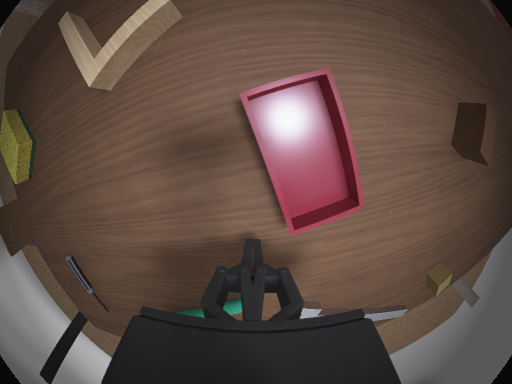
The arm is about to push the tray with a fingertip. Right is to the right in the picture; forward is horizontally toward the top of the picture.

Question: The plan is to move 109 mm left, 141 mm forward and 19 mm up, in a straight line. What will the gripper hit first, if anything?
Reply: Nothing

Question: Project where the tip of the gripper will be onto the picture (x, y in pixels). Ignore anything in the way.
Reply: [107, 85]

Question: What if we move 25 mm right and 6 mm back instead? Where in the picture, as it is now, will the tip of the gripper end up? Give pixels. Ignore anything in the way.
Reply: [281, 251]

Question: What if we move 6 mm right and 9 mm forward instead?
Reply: [260, 238]
